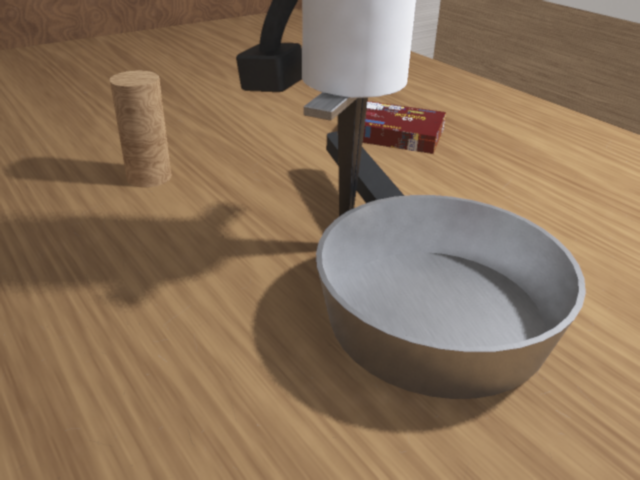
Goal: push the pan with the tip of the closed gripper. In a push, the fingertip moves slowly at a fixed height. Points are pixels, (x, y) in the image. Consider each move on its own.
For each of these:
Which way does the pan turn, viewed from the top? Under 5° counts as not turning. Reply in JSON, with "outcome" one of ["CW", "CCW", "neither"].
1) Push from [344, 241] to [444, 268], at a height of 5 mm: {"outcome": "CW"}
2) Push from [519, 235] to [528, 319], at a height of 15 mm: {"outcome": "CW"}
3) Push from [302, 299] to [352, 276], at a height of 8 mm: {"outcome": "CW"}
